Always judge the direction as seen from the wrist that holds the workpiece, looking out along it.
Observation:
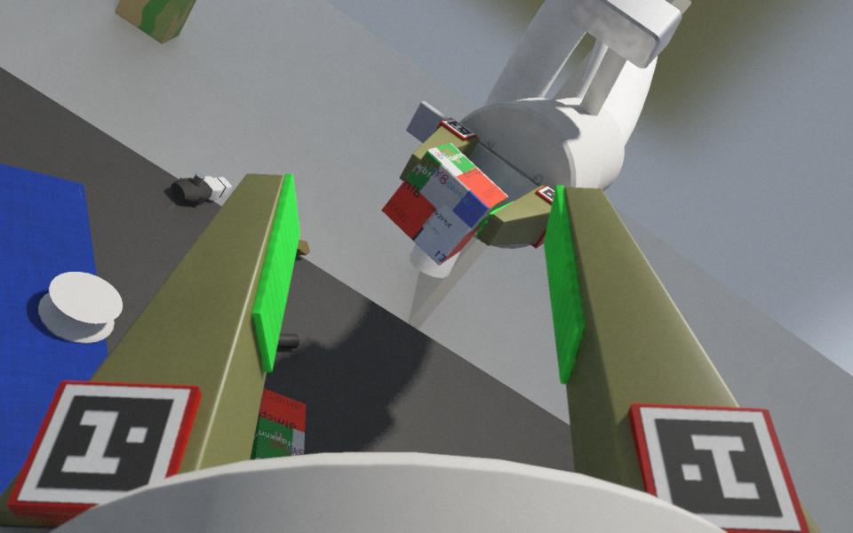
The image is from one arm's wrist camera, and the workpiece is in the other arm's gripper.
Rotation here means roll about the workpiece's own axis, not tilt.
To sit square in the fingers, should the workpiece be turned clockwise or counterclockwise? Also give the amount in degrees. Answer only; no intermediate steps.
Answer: clockwise, 8°
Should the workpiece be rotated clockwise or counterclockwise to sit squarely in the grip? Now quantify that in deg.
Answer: clockwise, 8°
